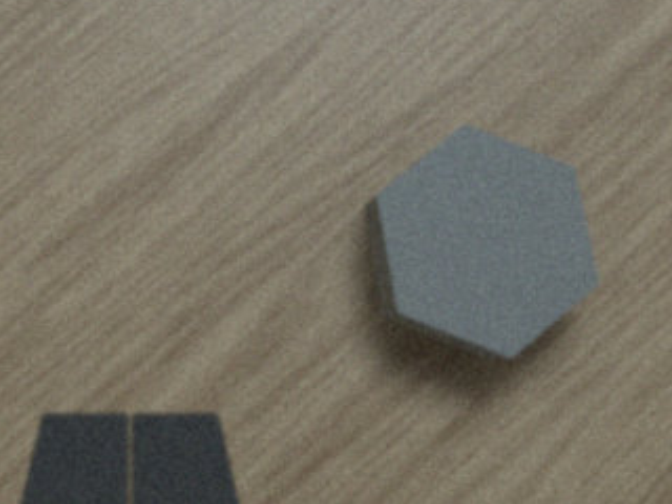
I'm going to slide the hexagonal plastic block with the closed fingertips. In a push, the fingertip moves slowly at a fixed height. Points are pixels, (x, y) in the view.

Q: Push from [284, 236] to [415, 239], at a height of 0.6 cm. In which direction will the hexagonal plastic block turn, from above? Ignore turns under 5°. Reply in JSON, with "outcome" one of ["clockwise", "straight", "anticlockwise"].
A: {"outcome": "straight"}
